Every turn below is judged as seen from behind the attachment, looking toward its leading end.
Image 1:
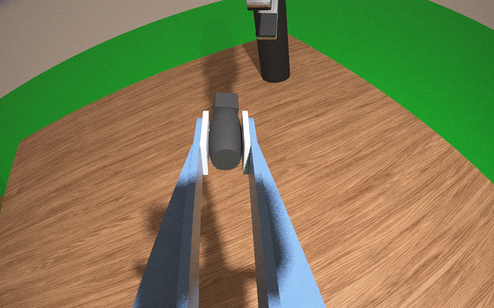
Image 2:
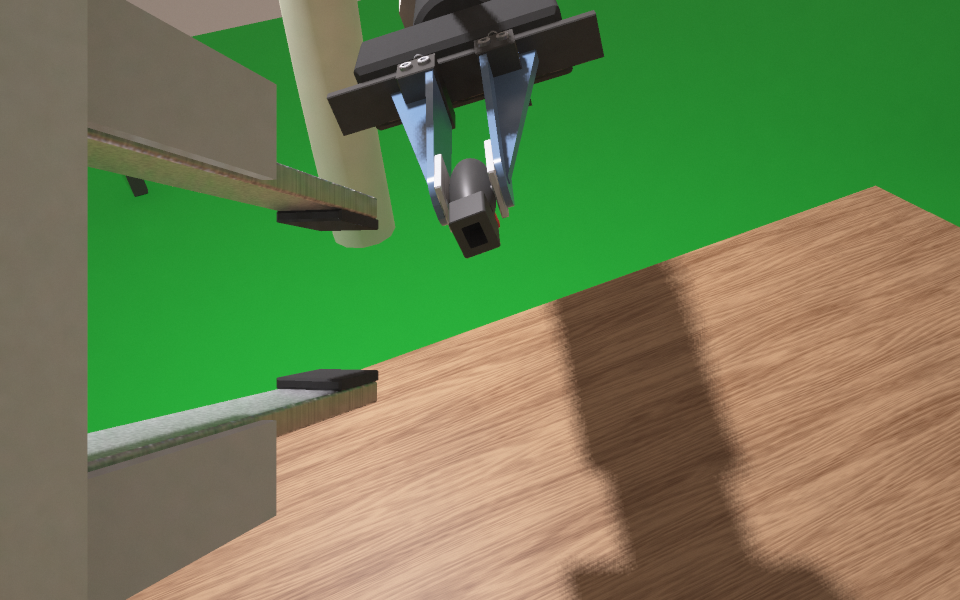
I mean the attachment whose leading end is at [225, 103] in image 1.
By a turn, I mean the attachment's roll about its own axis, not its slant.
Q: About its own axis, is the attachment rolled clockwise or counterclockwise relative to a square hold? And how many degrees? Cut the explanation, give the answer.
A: 5° clockwise

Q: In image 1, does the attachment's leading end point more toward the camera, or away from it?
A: away

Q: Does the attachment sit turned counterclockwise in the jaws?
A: no
